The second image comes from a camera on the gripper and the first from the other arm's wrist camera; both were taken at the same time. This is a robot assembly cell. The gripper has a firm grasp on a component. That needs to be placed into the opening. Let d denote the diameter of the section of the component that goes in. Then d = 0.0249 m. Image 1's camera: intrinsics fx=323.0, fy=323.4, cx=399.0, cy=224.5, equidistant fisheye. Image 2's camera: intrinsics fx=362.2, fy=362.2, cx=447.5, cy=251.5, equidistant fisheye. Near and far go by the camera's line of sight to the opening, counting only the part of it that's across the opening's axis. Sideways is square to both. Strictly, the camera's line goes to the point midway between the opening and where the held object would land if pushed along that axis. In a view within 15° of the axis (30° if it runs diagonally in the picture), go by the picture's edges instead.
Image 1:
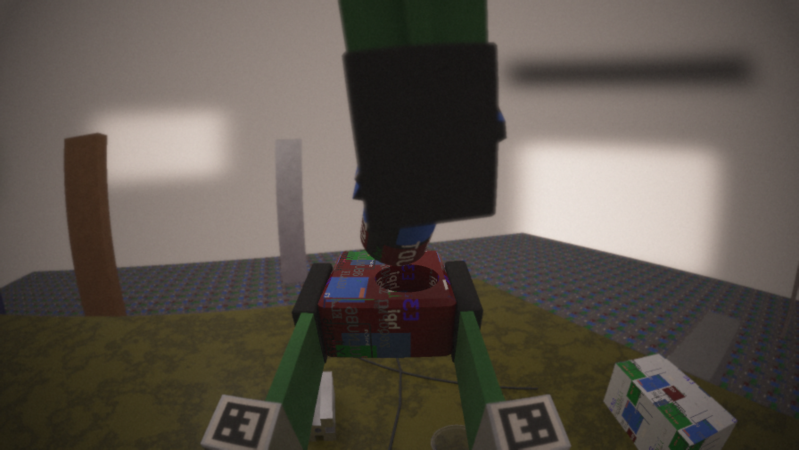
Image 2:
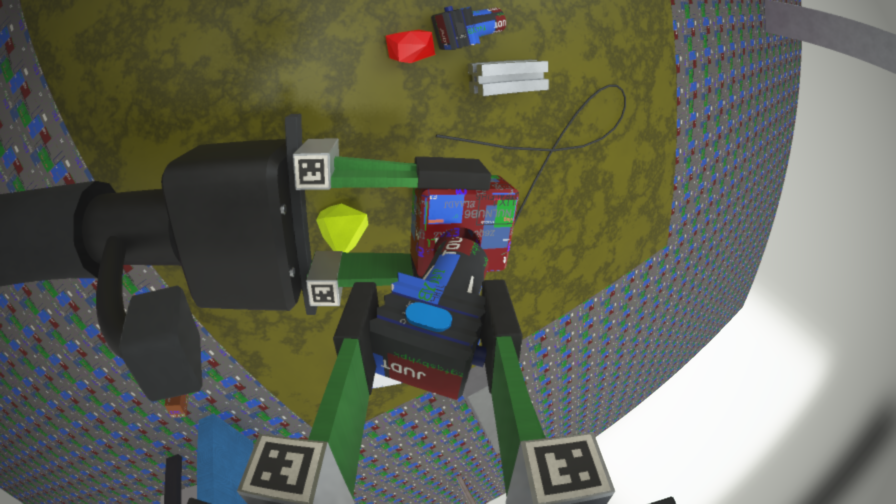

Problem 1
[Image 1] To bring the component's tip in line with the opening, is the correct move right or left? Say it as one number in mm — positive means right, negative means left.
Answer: 5

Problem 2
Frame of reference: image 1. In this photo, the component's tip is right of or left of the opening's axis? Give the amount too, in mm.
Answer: left, 5 mm

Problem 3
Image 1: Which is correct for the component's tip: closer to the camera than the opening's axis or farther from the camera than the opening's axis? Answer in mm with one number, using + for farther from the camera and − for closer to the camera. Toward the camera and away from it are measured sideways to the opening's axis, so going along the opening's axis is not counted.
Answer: -3

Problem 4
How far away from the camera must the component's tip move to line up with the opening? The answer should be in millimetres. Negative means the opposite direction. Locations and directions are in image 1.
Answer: 3

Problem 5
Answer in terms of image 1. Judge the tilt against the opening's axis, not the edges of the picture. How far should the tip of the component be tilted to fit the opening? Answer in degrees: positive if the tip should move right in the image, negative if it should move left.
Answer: +11°

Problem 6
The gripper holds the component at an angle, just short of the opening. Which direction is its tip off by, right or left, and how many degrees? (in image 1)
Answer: Left, 11 degrees

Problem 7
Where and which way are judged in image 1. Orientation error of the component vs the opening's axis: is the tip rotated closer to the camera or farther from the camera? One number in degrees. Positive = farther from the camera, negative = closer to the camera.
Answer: 32
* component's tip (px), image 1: (393, 239)
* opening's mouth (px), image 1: (407, 277)
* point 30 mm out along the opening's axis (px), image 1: (406, 201)
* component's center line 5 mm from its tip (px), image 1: (396, 230)
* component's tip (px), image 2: (462, 258)
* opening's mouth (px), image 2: (457, 249)
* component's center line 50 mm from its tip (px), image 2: (427, 342)
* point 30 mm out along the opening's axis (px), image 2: (476, 282)
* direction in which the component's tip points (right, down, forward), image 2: [0.29, -0.61, 0.74]
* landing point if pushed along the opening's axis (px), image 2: (453, 241)
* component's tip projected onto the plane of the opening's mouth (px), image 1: (394, 280)
